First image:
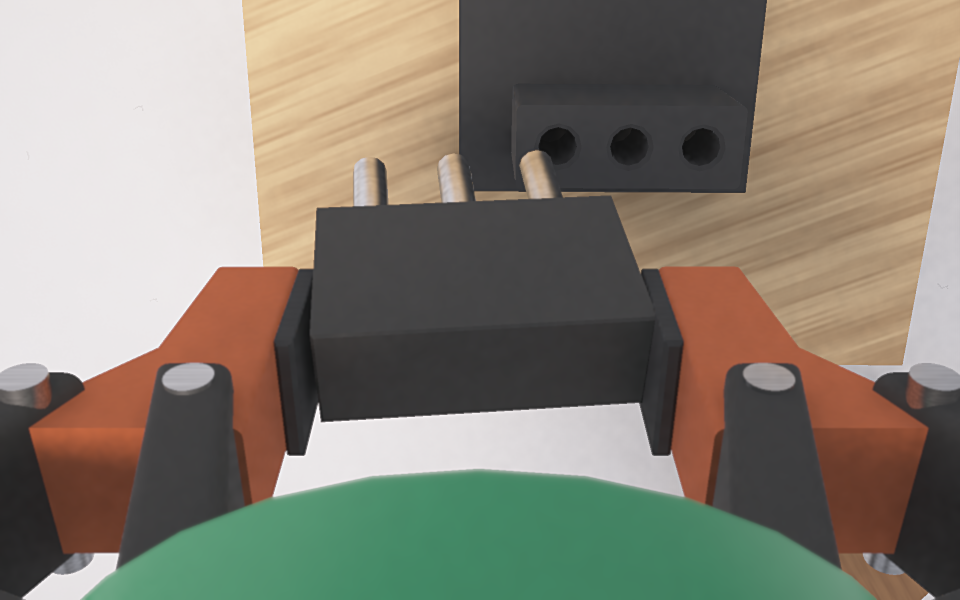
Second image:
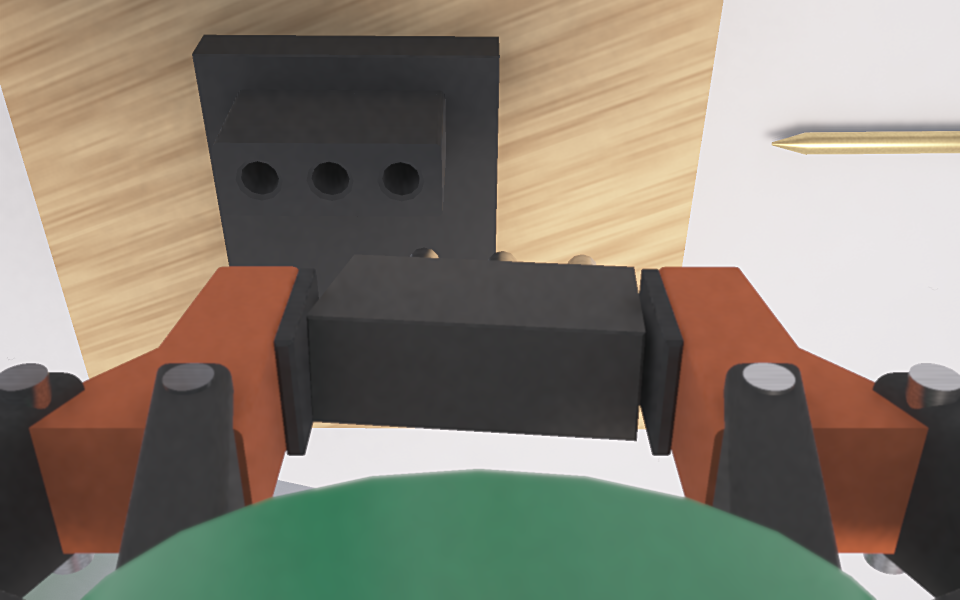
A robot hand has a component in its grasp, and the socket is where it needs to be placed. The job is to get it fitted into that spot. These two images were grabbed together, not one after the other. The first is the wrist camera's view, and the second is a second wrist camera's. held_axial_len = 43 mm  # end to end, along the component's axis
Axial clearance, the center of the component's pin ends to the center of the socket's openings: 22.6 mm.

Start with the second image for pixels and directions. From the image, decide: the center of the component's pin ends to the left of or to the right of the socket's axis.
right
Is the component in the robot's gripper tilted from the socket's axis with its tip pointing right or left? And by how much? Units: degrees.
right, 8°
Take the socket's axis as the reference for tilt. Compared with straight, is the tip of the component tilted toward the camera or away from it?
The tip is tilted 16° away from the camera.
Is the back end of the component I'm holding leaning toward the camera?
Yes.
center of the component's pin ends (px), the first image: (453, 167)
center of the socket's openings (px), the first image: (629, 147)
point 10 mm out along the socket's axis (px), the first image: (639, 161)
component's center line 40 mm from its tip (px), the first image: (482, 351)
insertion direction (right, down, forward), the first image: [0.00, -0.37, 0.93]
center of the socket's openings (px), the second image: (330, 180)
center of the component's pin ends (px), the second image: (502, 266)
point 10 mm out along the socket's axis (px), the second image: (322, 210)
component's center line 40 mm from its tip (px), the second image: (475, 367)
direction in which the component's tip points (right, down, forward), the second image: [0.10, -0.33, 0.94]
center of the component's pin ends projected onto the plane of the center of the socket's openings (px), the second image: (500, 191)
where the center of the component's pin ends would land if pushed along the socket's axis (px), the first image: (456, 134)
